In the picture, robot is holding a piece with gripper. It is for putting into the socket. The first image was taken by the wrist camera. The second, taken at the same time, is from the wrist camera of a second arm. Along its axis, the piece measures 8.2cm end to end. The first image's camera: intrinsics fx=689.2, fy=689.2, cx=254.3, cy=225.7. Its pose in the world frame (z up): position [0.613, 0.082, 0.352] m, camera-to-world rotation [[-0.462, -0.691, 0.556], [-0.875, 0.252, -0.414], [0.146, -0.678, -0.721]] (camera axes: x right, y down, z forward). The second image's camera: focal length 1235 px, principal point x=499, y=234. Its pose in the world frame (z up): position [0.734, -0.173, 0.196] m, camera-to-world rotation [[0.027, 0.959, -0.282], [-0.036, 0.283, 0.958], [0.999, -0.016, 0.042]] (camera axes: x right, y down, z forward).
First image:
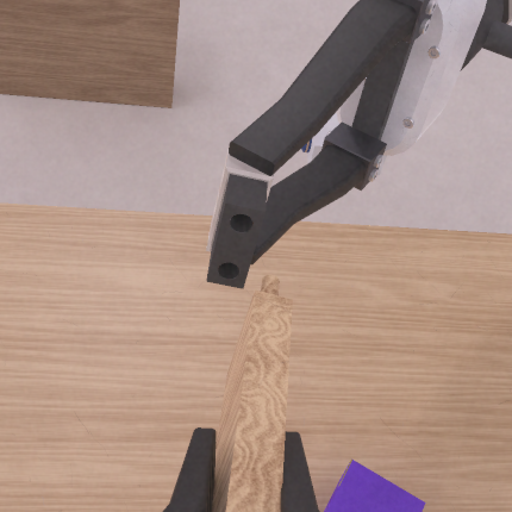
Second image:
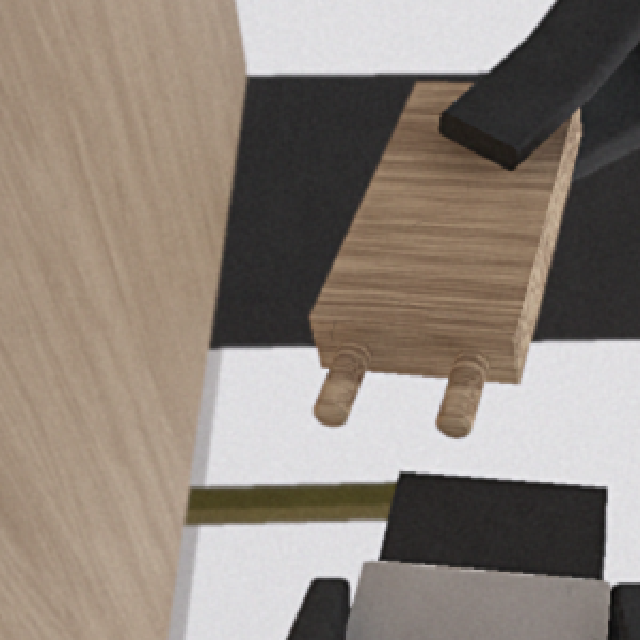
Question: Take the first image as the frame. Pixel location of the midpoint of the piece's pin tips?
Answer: x=262, y=303

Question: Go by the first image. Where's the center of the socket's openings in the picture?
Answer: x=234, y=248

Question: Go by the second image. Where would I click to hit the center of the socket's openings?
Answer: x=504, y=503

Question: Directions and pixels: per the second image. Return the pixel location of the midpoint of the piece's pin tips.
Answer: x=390, y=423

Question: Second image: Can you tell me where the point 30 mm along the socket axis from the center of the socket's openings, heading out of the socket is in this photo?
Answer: x=528, y=351

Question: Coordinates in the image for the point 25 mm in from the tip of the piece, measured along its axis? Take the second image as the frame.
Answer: x=430, y=305

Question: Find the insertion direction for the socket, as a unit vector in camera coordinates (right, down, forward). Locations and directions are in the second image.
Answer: [-0.13, 0.65, -0.74]

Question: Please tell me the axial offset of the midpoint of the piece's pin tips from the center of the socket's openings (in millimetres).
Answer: 3.1

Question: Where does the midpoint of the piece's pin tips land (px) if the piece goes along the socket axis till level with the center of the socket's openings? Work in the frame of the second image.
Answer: x=385, y=440

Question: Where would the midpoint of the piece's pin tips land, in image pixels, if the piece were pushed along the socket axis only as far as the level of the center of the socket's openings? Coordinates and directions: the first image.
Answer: x=263, y=296

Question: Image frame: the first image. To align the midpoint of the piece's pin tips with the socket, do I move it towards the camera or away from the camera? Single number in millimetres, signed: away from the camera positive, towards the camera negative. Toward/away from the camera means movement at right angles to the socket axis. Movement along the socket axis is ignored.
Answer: -17.6

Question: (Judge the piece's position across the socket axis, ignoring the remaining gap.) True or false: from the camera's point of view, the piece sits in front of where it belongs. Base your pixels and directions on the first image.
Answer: False

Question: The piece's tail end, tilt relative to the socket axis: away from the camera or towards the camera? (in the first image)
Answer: Towards

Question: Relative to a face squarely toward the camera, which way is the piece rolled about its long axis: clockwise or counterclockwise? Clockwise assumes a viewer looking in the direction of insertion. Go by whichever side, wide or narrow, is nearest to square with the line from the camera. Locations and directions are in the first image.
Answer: Clockwise

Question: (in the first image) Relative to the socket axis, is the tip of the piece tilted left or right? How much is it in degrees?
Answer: 2° right

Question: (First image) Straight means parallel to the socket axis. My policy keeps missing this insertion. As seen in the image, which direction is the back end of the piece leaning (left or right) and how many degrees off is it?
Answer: Left, 2 degrees

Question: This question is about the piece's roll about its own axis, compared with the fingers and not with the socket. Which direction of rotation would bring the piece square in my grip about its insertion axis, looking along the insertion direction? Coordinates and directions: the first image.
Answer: Counterclockwise

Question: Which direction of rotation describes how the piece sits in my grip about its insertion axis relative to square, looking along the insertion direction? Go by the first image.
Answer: Clockwise

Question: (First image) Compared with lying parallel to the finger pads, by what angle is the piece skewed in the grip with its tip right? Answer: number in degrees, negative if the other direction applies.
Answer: 3

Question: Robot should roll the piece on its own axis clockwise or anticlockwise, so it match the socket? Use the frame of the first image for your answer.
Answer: anticlockwise

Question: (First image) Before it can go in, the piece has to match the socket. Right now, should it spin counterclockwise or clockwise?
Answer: counterclockwise

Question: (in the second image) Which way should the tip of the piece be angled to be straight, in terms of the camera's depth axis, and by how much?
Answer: Away from the camera, 2°

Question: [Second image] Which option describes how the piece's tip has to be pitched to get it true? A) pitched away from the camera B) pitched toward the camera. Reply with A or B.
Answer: A
